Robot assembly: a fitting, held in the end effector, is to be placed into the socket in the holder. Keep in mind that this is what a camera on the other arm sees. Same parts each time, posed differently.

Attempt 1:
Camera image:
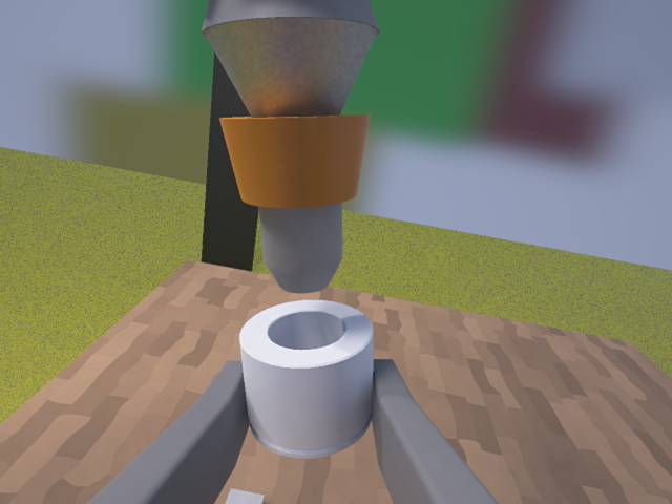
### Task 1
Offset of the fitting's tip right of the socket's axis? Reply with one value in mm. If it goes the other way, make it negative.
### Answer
0.0
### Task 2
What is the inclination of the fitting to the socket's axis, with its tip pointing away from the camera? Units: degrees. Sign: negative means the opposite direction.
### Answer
0
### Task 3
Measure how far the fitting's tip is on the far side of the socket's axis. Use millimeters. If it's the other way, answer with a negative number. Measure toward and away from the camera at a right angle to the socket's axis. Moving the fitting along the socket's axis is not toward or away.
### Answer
0.0
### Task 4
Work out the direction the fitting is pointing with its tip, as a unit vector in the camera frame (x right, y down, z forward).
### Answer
[0.02, 0.95, 0.32]
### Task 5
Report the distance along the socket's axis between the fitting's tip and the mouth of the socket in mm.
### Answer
12.2 mm

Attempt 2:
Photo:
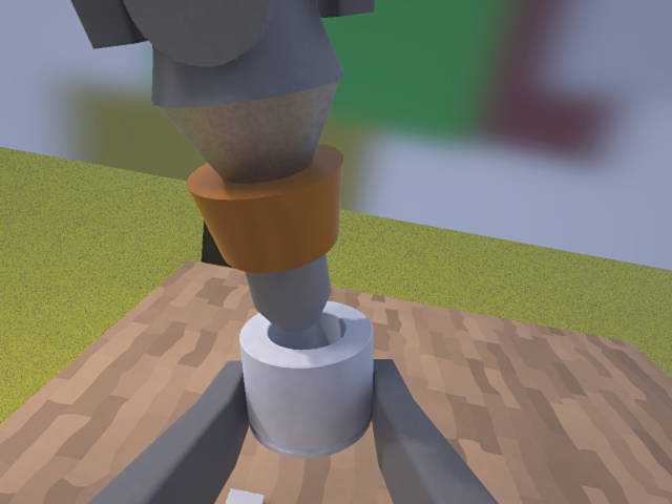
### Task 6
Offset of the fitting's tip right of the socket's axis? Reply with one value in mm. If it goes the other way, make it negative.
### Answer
-2.4
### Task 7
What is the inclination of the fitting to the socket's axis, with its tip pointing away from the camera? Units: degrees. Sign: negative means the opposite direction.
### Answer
11
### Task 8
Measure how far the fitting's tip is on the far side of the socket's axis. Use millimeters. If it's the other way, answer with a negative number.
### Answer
-0.2
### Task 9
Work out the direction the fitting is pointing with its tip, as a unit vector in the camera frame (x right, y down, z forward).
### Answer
[0.11, 0.86, 0.50]
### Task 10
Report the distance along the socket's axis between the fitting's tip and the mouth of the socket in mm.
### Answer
3.8 mm
